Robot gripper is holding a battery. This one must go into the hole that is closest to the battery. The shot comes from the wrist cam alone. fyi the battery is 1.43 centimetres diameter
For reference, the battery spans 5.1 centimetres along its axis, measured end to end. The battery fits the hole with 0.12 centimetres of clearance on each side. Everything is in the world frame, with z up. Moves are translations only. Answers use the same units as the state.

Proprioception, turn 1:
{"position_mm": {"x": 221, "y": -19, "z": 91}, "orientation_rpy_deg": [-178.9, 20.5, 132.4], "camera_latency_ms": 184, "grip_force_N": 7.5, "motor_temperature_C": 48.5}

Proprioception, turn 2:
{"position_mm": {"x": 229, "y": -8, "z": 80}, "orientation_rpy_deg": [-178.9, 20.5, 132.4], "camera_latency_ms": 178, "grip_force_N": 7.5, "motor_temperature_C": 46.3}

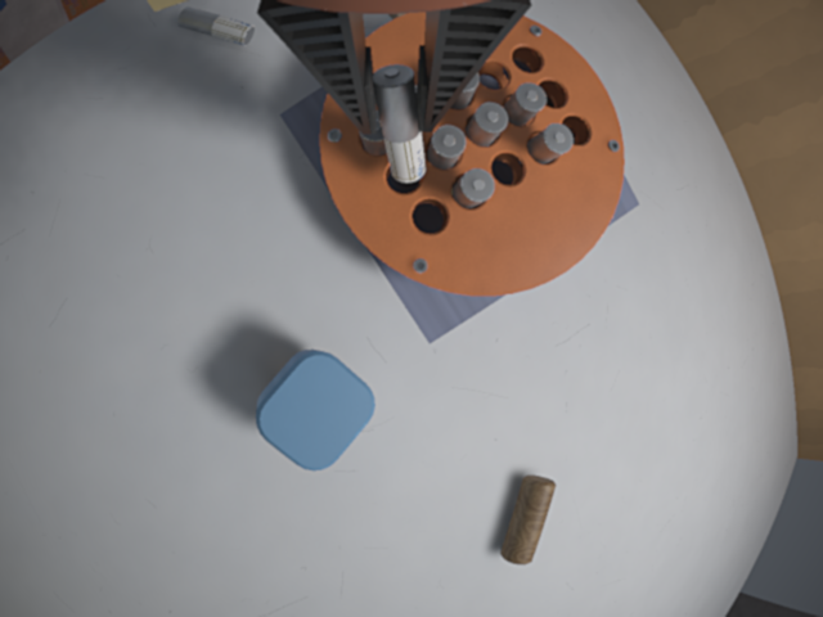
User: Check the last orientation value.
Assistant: [-178.9, 20.5, 132.4]
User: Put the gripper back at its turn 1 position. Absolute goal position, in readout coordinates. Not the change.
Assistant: {"x": 221, "y": -19, "z": 91}
